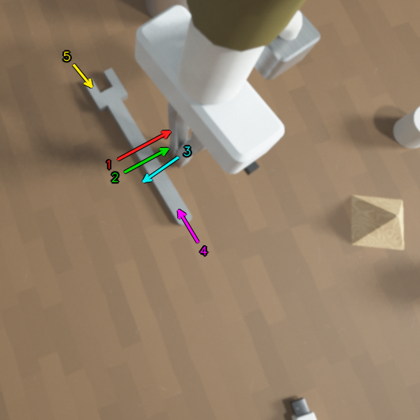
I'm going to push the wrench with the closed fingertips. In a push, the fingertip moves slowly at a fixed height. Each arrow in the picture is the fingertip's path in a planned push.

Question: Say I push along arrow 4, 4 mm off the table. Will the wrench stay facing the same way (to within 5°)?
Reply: Yes
